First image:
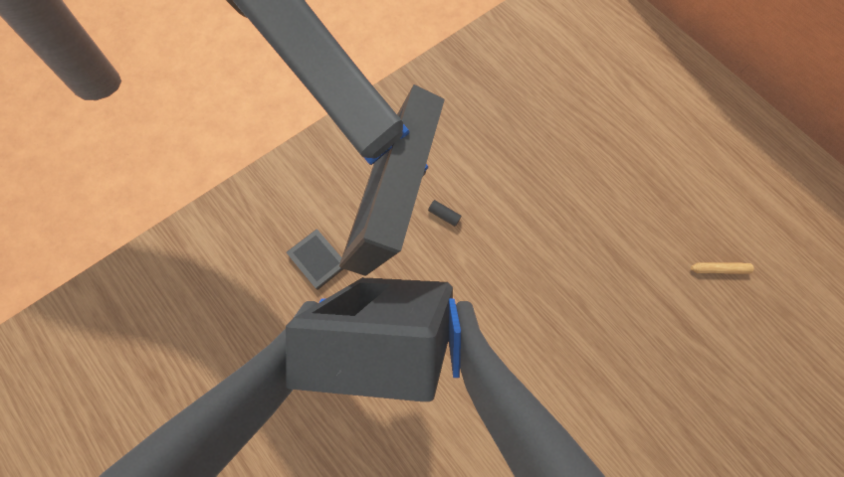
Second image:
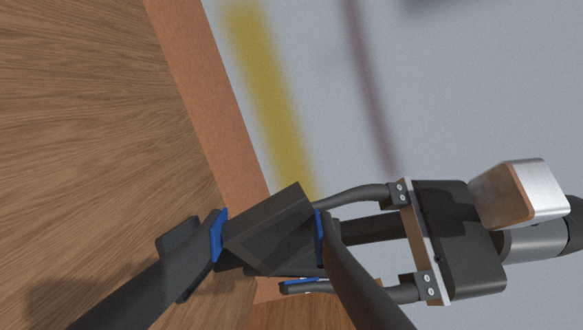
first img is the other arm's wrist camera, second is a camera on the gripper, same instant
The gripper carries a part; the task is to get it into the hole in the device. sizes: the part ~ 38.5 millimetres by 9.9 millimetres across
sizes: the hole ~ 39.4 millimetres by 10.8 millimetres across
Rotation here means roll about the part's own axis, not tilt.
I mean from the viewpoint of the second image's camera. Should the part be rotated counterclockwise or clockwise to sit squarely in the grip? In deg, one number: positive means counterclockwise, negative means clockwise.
-25
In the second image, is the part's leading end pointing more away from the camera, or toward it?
Away
